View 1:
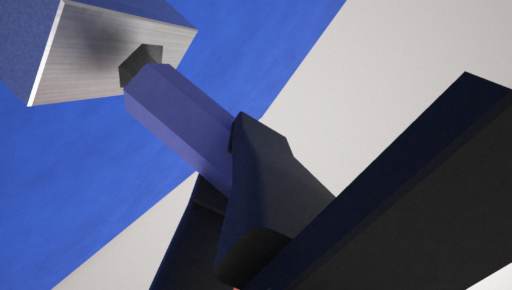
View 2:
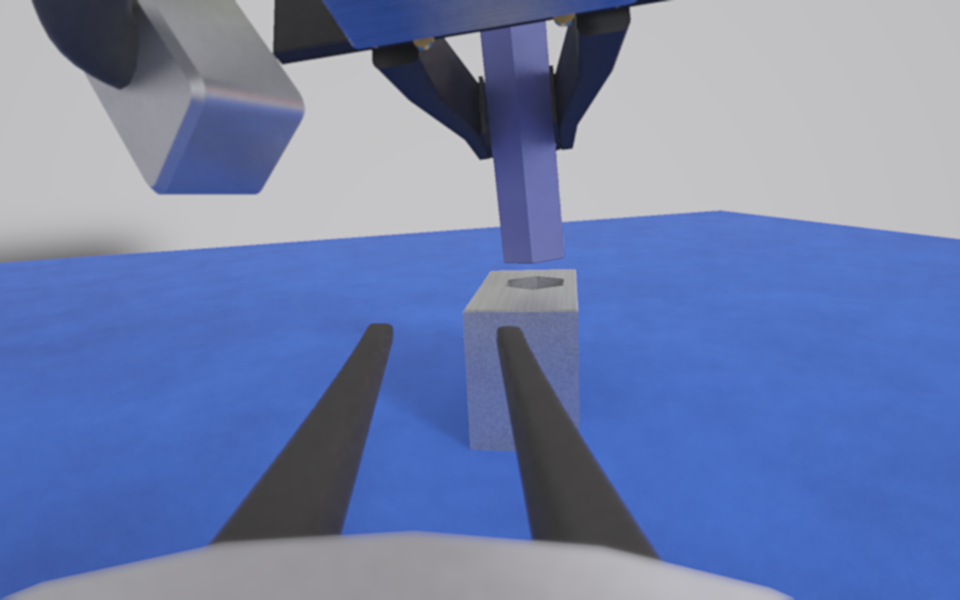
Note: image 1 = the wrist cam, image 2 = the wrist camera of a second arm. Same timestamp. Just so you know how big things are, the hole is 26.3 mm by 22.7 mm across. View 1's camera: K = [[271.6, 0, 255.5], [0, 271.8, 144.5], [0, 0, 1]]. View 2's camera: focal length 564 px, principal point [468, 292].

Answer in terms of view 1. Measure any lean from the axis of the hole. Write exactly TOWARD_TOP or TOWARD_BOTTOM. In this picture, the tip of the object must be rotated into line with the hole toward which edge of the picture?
TOWARD_TOP

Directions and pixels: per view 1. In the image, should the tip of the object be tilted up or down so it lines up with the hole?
up

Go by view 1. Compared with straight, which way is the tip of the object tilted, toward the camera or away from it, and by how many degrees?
Away from the camera, 2°

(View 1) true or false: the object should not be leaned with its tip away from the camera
true

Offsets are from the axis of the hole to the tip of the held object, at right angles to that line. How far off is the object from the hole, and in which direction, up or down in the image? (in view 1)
4.7 mm down

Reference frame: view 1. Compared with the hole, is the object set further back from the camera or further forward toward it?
Further forward

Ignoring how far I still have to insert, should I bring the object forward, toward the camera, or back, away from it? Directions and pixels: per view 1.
I should bring it back.
